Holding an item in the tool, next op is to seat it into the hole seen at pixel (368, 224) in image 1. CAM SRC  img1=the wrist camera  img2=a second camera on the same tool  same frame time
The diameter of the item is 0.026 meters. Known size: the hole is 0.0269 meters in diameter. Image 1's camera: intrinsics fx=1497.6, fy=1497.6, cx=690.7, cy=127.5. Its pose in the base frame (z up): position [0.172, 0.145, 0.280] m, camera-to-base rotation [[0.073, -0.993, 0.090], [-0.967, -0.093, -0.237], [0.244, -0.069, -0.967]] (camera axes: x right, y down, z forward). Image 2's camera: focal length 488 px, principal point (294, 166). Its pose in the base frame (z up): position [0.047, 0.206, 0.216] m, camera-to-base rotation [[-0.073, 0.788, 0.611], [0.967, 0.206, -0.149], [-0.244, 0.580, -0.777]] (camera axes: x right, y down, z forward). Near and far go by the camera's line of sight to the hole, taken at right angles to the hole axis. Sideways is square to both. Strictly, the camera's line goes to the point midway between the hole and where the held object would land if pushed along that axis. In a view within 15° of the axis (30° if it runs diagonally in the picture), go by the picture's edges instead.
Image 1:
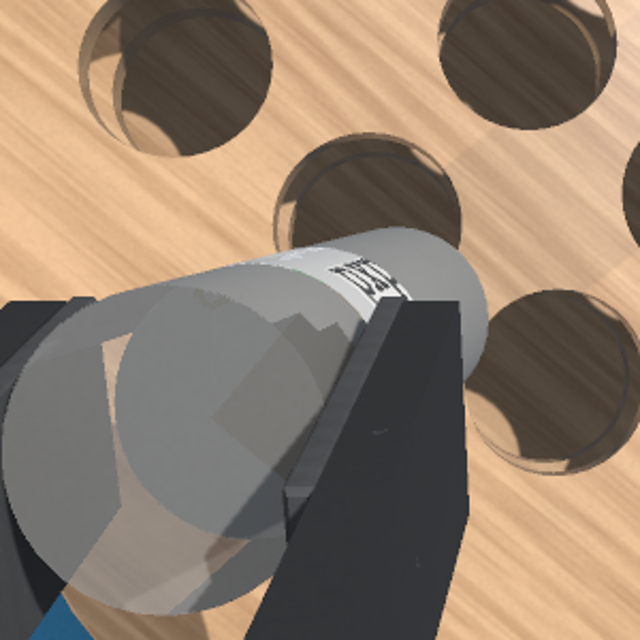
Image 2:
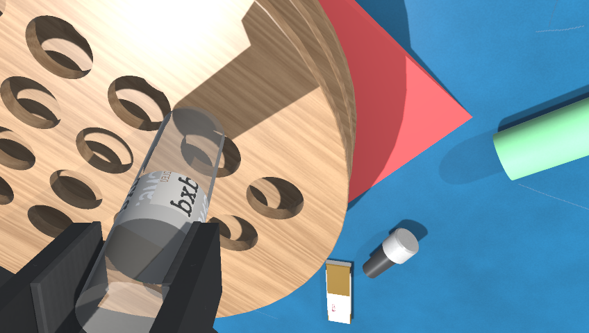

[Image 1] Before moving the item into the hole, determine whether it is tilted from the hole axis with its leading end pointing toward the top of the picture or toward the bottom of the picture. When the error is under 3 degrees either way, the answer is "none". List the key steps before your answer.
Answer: Leading end at (397, 318)
50 mm back along its center line: (306, 370)
If it were straight, that would be at (385, 313)
The difference has a component of 57.4 px toward the bottom of the picture
At about 9.34 px/mm, that's 57.4 / 9.34 = 6.1 mm
Its rear end leans asin(6.1 / 50) = 7° that way, so its leading end points toward the top of the picture
So: up
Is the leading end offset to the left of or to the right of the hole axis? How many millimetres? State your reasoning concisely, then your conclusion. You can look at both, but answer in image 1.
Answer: Leading end at (397, 318), hole at (368, 224)
Gap along the axis ≈ 4.1 mm
Pushed straight in, it lands at (398, 319)
Its miss has a component of 32.6 px to the right
Scale that way ≈ 7.07 px/mm
Offset = 32.6 / 7.07 = 4.6 mm
So: 4.6 mm right
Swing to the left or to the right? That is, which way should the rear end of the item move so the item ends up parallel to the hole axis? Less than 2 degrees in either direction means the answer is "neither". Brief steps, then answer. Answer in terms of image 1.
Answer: Leading end at (397, 318)
50 mm back along its center line: (306, 370)
If it were straight, that would be at (385, 313)
The difference has a component of 77.5 px to the left
At about 9.46 px/mm, that's 77.5 / 9.46 = 8.2 mm
Its rear end leans asin(8.2 / 50) = 9° that way, so its leading end points to the right
So: right
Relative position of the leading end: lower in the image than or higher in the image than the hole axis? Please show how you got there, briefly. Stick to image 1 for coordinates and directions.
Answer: Leading end at (397, 318), hole at (368, 224)
Gap along the axis ≈ 4.1 mm
Pushed straight in, it lands at (398, 319)
Its miss has a component of 94.7 px toward the bottom of the picture
Scale that way ≈ 6.96 px/mm
Offset = 94.7 / 6.96 = 13.6 mm
So: lower
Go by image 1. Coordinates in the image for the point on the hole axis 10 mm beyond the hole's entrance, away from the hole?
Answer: (365, 218)
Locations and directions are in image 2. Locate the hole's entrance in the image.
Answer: (210, 154)
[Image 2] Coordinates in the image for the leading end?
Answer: (193, 133)
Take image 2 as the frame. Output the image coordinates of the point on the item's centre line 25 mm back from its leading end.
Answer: (181, 167)
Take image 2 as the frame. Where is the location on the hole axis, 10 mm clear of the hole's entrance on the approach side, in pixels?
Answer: (203, 169)
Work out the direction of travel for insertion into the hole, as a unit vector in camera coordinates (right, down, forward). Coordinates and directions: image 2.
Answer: [0.17, -0.64, 0.75]
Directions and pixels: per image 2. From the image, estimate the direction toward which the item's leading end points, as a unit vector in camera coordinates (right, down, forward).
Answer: [0.00, -0.55, 0.83]
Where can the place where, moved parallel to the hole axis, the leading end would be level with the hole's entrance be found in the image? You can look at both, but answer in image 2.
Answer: (196, 127)
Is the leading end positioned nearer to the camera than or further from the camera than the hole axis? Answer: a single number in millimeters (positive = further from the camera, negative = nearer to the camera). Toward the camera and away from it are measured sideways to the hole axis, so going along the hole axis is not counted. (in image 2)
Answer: -10.0
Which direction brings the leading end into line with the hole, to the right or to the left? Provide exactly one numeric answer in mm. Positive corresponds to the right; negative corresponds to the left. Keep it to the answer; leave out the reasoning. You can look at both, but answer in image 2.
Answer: 10.3
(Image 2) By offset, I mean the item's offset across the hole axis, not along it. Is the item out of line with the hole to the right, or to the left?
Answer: left
